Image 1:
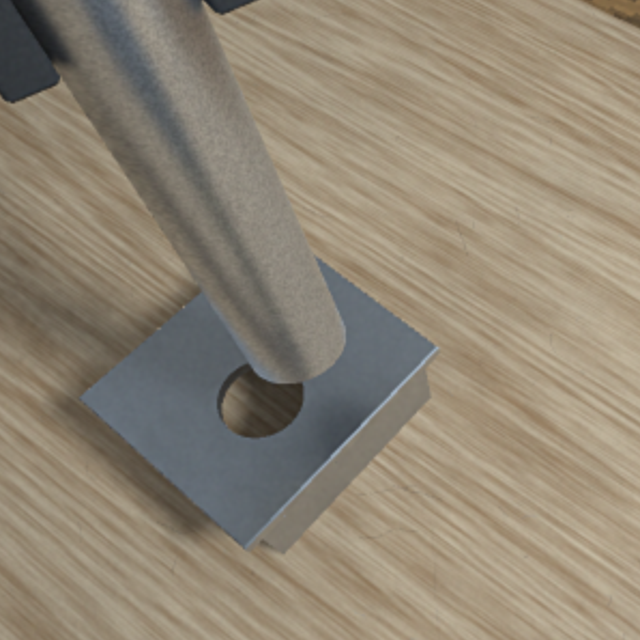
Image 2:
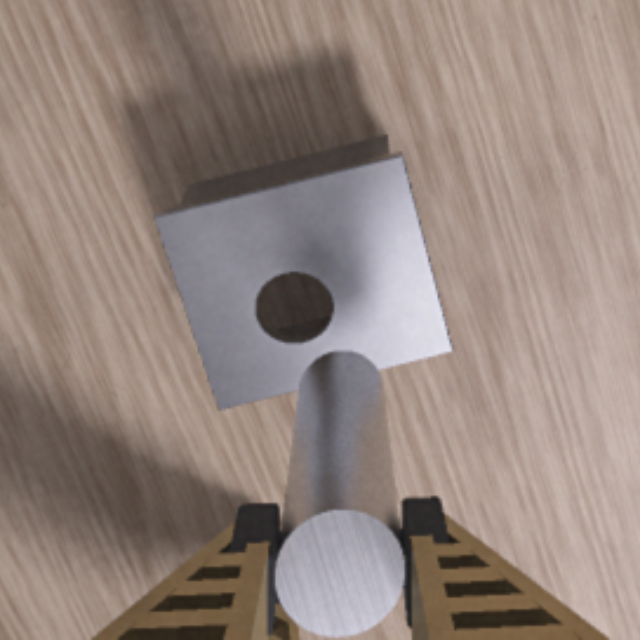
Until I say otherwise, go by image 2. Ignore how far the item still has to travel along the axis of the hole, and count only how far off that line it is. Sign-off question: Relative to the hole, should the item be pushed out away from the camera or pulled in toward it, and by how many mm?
In toward the camera, 6.7 mm
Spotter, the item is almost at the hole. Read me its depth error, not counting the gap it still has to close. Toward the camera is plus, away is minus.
-6.7 mm
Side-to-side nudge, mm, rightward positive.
-12.3 mm
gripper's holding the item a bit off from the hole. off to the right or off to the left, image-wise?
to the right
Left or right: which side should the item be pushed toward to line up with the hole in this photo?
left
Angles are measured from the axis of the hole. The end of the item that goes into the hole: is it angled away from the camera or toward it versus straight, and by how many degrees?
Away from the camera, 12°
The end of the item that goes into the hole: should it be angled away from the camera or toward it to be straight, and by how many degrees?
Toward the camera, 12°
